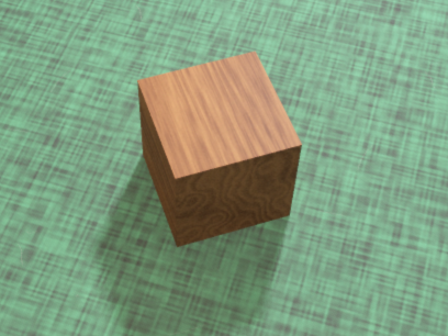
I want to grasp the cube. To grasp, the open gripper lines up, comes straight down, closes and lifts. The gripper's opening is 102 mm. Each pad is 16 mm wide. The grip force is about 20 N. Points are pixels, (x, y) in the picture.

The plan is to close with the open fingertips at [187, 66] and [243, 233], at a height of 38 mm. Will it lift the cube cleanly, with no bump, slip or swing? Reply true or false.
true
